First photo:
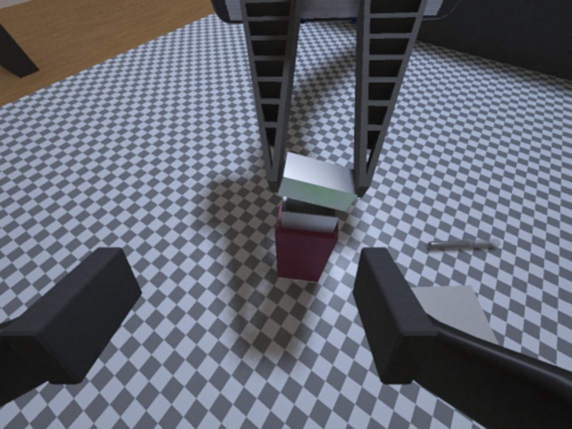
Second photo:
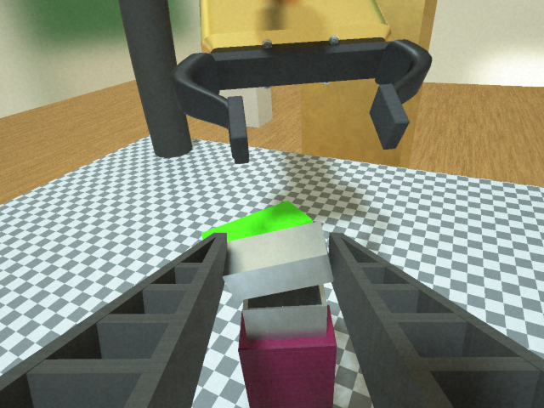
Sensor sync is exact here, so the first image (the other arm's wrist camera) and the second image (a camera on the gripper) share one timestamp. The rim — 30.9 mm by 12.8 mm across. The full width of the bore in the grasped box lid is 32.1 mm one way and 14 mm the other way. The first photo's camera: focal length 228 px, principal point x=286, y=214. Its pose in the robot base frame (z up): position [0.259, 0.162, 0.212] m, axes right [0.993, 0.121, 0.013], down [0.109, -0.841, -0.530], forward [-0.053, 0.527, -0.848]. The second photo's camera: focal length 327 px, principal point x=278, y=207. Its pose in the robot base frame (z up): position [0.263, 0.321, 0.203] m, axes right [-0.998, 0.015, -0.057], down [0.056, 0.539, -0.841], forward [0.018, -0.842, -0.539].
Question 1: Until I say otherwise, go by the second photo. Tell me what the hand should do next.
Swing the grasped box lid's tail end 12° to the right and 3° away from the viewer, pivoting on its lower end. Move the grasped box lid 0.6 mm away from the viewer. Then guide it straight on.
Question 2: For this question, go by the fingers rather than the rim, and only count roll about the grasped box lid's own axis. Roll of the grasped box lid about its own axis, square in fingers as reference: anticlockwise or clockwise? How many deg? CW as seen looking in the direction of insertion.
Anticlockwise, 1°
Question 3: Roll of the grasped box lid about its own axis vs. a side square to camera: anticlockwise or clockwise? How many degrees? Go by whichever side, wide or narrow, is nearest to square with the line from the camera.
Clockwise, 14°
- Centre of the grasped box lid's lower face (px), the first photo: x=312, y=191
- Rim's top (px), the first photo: x=310, y=204
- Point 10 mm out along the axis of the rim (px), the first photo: x=312, y=193
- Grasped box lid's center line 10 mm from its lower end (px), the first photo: x=319, y=177
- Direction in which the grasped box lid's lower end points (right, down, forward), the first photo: [-0.23, 0.55, 0.81]
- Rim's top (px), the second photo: x=284, y=294
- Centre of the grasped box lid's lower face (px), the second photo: x=283, y=273
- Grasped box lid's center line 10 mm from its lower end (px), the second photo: x=275, y=254
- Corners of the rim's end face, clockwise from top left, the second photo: x=244, y=284, x=322, y=280, x=327, y=306, x=242, y=310
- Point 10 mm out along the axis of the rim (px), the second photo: x=282, y=275
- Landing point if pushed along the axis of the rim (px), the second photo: x=284, y=295
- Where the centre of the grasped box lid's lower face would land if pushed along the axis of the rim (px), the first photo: x=310, y=203
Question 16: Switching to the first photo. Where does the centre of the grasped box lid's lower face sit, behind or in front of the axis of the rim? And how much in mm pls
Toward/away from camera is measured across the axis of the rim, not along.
Behind, 0.6 mm
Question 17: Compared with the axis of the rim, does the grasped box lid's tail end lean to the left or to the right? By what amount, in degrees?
Right, 12°
